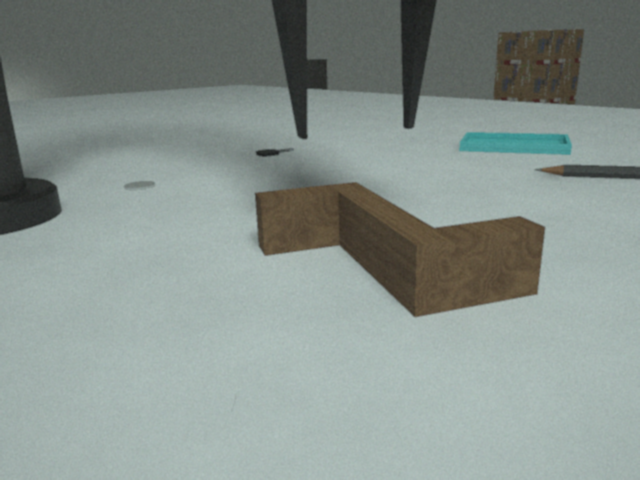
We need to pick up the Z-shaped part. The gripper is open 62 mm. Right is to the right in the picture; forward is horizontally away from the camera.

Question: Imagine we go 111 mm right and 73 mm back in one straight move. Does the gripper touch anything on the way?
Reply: No
